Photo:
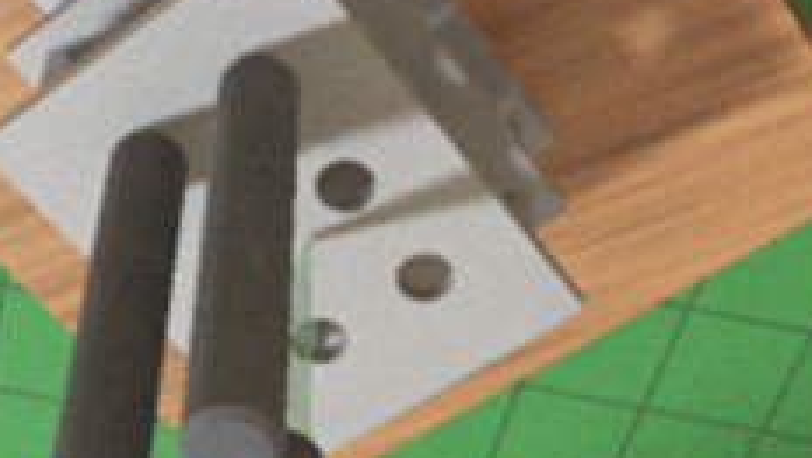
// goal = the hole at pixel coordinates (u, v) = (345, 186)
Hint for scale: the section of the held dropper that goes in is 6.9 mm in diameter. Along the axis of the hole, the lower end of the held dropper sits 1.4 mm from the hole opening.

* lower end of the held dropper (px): (306, 245)
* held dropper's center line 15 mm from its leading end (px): (298, 313)
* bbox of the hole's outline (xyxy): [314, 159, 377, 212]
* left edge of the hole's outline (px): (314, 185)
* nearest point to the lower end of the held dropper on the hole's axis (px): (345, 192)
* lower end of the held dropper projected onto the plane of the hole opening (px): (306, 239)

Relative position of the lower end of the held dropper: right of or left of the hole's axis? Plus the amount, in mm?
5 mm left

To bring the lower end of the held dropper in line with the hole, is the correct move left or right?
right

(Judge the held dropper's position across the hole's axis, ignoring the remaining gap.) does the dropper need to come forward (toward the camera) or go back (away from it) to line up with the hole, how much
forward, 8 mm
